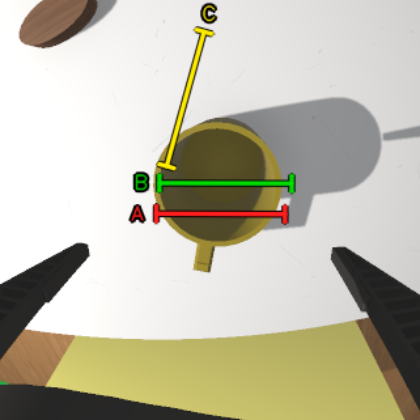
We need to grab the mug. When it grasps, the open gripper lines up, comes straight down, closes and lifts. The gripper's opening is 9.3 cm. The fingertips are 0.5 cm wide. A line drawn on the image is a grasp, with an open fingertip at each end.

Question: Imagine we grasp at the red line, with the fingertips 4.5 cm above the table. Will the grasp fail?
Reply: No.
